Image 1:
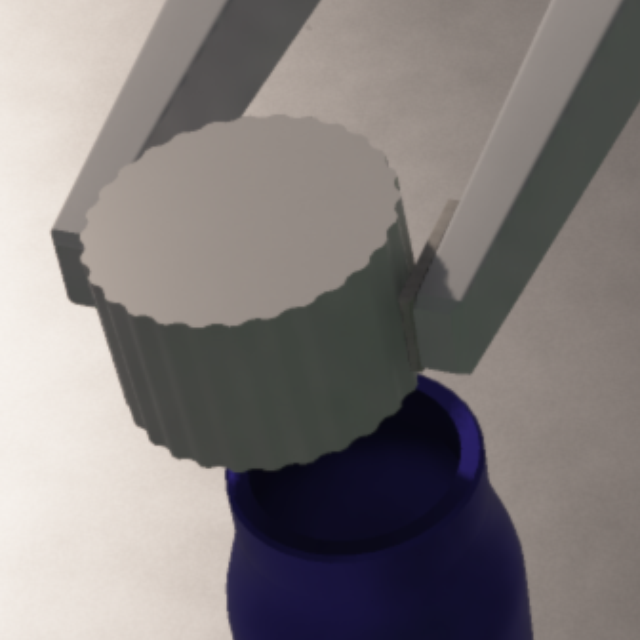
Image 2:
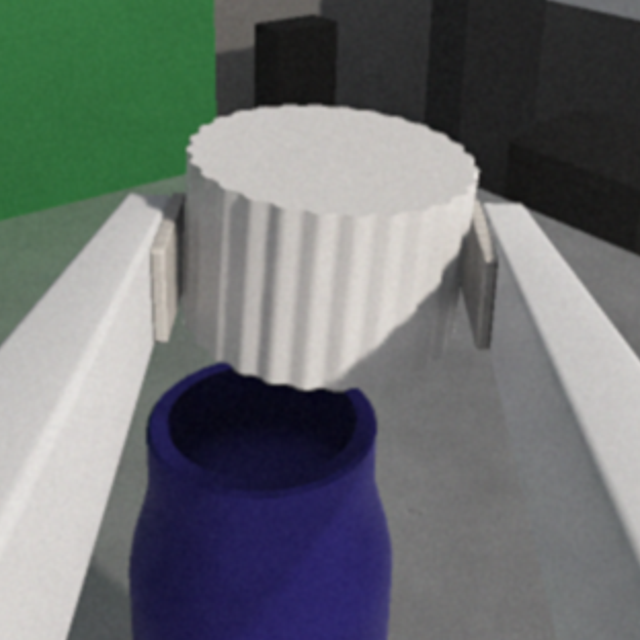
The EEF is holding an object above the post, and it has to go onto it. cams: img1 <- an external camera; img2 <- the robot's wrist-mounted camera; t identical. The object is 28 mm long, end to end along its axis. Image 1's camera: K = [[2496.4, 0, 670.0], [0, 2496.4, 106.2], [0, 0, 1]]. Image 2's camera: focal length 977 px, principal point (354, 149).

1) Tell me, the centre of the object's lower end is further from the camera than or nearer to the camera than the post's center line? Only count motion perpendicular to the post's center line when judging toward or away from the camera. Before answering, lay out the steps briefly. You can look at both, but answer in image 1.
Image 1: leading end at (277, 358), post at (354, 457)
Image 2: leading end at (319, 309), post at (262, 416)
Let g be the gap along the axis, d the offset away from image 1's camera, and s the offset to the right in image 1
s ≈ -8.5 mm
In image 1 it looks 16.3 mm out along the axis: 0.67 g + 0.74 d + 0.01 s = 16.3
In image 2 it looks 16.9 mm out along the axis: 0.81 g - 0.53 d - 0.25 s = 16.9
Solving: g = 20.6 mm, d = 3.5 mm
=> further
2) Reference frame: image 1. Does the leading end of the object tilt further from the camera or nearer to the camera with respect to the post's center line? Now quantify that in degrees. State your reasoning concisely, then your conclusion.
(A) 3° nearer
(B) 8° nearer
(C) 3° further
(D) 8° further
Leading end at (277, 358)
20 mm back along its center line: (251, 257)
If it were straight, that would be at (258, 260)
The difference has a component of 4.2 px further from the camera
At about 4.81 px/mm, that's 4.2 / 4.81 = 0.9 mm
Its upper end leans asin(0.9 / 20) = 3° that way, so its leading end points nearer to the camera
=> A
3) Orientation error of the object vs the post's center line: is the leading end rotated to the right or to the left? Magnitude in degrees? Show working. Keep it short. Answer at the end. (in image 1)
Leading end at (277, 358)
20 mm back along its center line: (251, 257)
If it were straight, that would be at (258, 260)
The difference has a component of 6.2 px to the left
At about 7.18 px/mm, that's 6.2 / 7.18 = 0.9 mm
Its upper end leans asin(0.9 / 20) = 3° that way, so its leading end points to the right
=> right, 3°
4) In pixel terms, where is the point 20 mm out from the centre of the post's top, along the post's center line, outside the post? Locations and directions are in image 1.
(338, 365)
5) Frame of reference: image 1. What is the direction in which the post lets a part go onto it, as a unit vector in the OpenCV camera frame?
[0.03, 0.76, 0.65]
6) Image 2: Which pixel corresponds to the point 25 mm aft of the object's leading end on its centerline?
(332, 170)
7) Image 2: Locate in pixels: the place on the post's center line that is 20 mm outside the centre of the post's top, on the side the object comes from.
(263, 314)
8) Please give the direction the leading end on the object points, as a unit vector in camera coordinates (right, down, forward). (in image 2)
[-0.10, 0.93, 0.36]
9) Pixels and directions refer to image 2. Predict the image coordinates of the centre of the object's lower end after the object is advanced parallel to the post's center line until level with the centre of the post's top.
(316, 413)
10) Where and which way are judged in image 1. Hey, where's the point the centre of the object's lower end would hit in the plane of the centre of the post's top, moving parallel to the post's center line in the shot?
(295, 452)
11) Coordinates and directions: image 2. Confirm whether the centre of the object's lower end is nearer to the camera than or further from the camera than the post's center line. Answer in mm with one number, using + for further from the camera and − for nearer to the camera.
0.8
